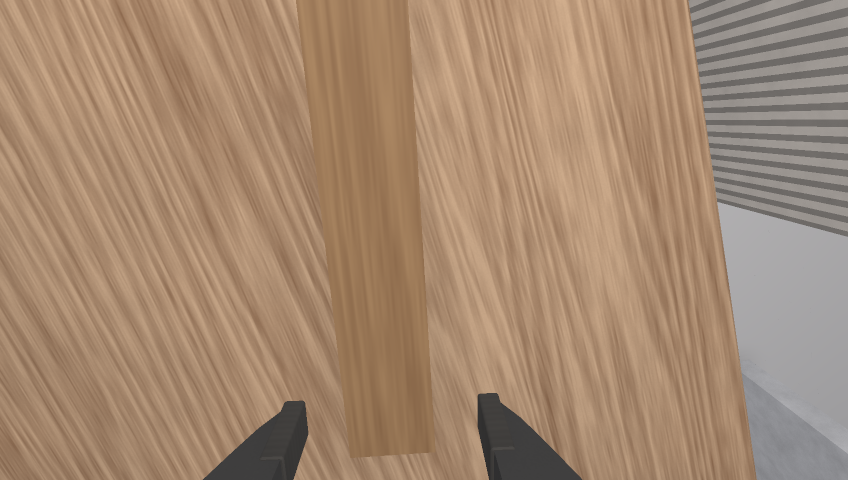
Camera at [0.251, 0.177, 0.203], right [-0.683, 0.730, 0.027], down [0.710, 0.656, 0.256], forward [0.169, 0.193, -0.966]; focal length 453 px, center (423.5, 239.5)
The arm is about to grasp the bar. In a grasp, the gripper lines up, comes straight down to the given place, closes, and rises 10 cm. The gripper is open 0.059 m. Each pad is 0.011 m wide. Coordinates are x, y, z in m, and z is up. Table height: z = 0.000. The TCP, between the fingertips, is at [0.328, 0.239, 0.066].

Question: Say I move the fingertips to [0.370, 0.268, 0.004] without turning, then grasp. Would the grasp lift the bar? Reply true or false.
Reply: true
